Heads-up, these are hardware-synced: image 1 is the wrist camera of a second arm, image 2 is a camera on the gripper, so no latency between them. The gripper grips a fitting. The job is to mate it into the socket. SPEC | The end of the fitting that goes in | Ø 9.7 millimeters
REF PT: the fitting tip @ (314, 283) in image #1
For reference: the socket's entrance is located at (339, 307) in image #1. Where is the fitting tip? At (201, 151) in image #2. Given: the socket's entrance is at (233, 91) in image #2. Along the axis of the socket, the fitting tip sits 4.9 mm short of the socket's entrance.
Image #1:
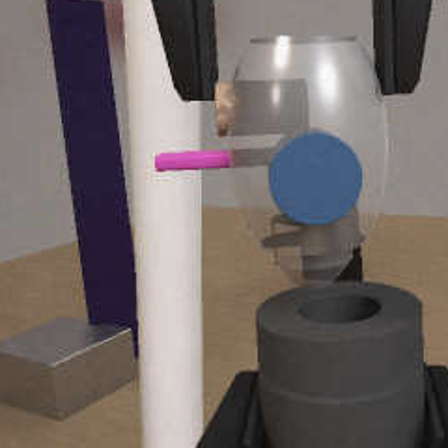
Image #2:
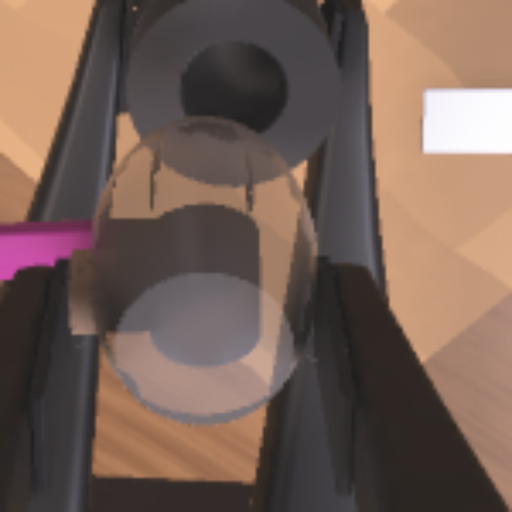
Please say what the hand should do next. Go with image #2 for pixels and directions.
Move the fitting 3.5 mm to the right and 4.0 mm nearer to the camera. Then slide it straight in.
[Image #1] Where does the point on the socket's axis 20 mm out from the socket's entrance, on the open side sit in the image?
(333, 157)
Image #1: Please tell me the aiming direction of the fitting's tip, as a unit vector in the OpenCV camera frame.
[0.03, 0.99, 0.13]
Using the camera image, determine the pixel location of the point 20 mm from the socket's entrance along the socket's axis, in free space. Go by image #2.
(241, 194)
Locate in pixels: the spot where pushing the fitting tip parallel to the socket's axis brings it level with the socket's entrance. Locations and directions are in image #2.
(200, 128)
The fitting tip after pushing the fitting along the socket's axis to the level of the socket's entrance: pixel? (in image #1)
(316, 320)
